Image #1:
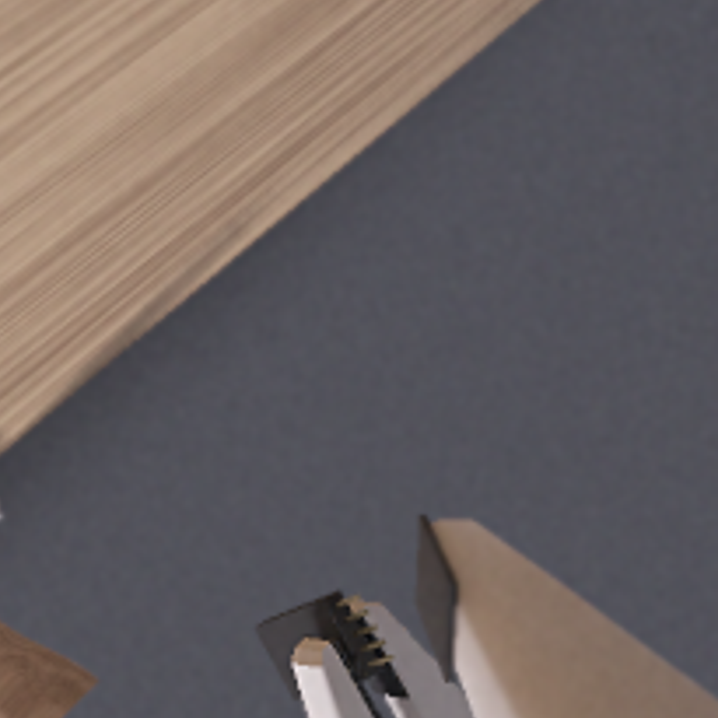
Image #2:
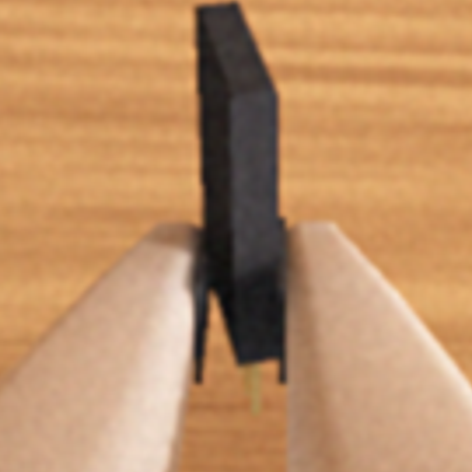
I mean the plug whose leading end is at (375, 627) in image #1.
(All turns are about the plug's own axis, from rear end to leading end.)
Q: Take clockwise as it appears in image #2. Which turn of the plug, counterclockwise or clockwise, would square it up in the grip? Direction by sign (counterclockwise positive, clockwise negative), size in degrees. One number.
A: -13

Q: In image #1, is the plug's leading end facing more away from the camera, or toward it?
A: toward

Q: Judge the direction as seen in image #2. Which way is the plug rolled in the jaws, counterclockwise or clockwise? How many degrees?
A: counterclockwise, 13°

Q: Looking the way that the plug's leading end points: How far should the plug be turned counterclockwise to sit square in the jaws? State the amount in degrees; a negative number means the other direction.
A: -13
